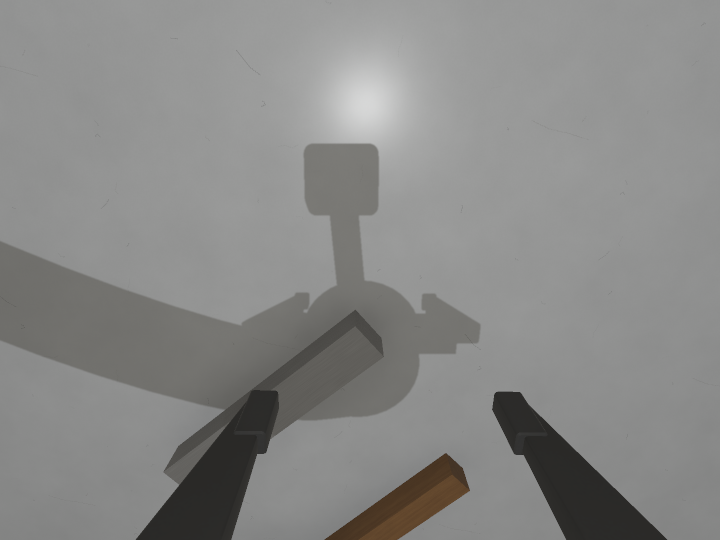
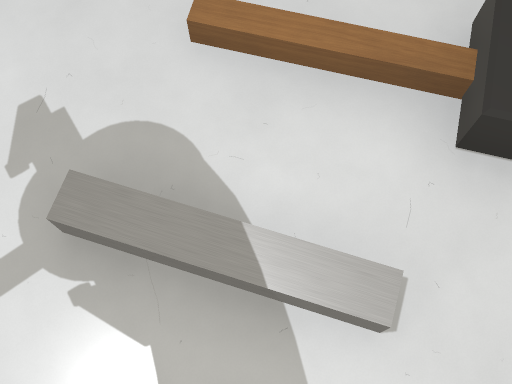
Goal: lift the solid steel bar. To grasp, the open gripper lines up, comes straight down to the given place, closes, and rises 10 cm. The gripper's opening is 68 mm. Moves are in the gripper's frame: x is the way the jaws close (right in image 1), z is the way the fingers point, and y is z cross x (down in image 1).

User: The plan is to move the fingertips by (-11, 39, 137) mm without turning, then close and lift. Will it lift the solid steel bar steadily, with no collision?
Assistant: No

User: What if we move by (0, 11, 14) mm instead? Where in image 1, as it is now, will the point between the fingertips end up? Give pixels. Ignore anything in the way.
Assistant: (382, 401)

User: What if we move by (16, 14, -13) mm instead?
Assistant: (440, 465)

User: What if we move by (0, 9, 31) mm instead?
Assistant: (379, 370)

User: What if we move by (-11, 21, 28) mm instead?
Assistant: (351, 401)
